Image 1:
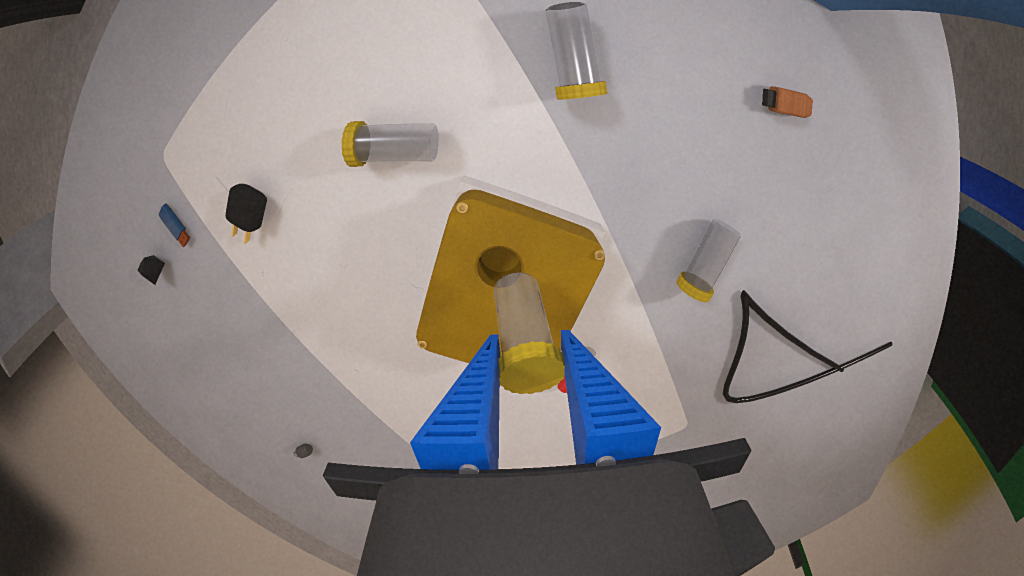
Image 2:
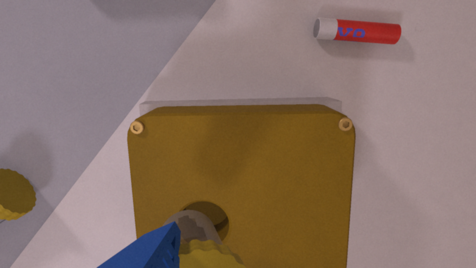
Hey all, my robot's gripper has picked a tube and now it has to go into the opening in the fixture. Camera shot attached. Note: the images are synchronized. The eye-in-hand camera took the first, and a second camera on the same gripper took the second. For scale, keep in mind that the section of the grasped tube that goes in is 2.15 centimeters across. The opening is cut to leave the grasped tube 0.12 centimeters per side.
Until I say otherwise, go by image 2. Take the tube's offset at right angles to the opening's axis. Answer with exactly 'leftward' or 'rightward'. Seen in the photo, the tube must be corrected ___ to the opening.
rightward
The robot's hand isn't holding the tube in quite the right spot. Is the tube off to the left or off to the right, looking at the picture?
It's off to the left.
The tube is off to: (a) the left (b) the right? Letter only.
a
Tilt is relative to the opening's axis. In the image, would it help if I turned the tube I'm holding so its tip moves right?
Yes
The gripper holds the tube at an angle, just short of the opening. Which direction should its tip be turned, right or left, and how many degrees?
Right, 9 degrees
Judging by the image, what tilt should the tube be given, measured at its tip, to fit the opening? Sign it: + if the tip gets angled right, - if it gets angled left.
9°
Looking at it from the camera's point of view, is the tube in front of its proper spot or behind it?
front
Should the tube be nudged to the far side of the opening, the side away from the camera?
Yes
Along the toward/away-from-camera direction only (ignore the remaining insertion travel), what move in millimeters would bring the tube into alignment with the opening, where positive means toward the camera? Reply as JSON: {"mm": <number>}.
{"mm": -7.2}
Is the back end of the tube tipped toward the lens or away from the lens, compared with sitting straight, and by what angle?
Toward the lens, 16°
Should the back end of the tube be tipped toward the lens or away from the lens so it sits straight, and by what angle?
Away from the lens, 16°
